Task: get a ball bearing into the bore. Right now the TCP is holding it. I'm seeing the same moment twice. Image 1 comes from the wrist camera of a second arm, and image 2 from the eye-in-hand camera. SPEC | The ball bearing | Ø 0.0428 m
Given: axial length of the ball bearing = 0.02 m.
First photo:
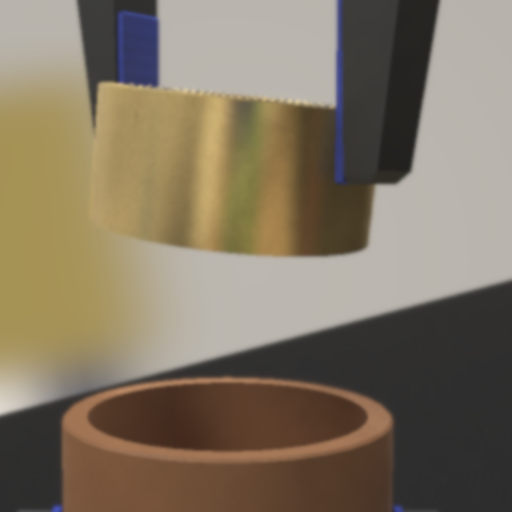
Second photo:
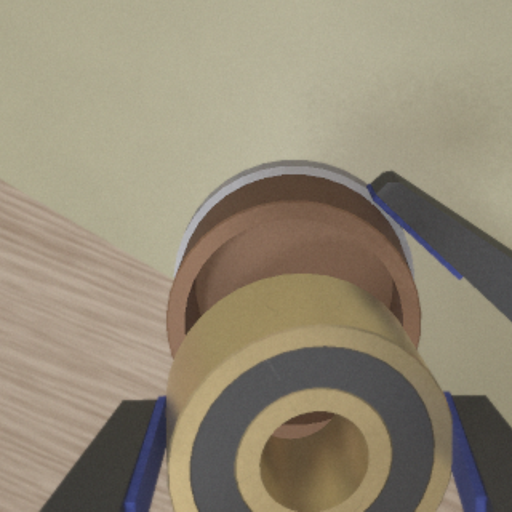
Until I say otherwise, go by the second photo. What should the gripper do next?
Swing the ball bearing's rear end 8.7° left, pivoting on its leading end. Then guide it straight in.
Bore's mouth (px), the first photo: [227, 411]
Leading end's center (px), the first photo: [229, 227]
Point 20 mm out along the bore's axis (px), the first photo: [227, 284]
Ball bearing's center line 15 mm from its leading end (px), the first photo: [238, 129]
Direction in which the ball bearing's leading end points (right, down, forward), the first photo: [-0.10, 0.98, 0.19]
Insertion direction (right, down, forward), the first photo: [0.00, 1.00, 0.07]
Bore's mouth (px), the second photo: [293, 324]
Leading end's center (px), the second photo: [294, 394]
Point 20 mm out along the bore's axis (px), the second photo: [293, 370]
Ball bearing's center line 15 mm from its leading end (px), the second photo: [309, 443]
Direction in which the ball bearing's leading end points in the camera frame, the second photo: [-0.16, -0.18, 0.97]
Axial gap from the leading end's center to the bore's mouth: 2.87 cm
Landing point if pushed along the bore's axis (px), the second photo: [295, 323]
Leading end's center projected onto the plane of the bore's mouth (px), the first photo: [229, 411]

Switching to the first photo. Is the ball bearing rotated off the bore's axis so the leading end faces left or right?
Left
